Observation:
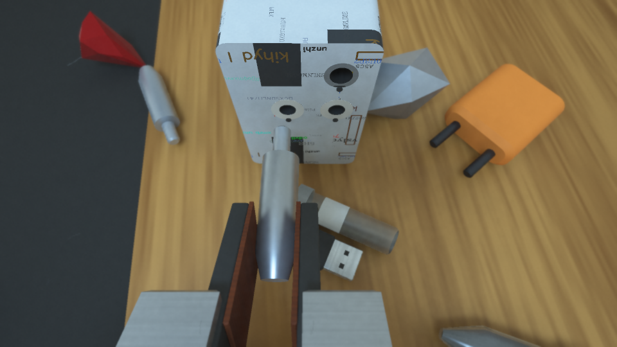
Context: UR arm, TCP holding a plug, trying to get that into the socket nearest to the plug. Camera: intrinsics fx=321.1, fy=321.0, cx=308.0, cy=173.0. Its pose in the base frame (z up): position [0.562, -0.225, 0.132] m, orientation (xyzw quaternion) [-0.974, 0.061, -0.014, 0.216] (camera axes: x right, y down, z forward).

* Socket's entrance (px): [287, 109]
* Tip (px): [282, 128]
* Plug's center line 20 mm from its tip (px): [279, 185]
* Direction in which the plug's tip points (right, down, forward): [0.01, -0.90, 0.43]
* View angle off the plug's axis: 56.8°
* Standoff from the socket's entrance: 9 mm
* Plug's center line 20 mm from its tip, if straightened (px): [280, 185]
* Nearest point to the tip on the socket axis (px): [286, 132]
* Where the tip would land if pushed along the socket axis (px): [283, 106]

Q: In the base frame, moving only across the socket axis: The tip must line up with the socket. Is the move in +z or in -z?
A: -z

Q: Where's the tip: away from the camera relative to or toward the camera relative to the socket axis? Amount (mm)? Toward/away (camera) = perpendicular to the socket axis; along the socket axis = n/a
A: 2 mm toward

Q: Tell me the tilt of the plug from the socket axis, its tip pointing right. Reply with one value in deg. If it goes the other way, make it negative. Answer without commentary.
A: 0.4

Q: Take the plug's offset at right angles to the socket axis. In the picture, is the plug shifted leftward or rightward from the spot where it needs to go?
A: It's shifted leftward.

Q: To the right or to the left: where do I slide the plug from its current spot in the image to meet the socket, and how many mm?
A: To the right, 1 mm

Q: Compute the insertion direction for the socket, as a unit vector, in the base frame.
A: [0.13, 0.99, 0.00]

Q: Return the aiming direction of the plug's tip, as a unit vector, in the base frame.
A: [0.13, 0.99, -0.01]
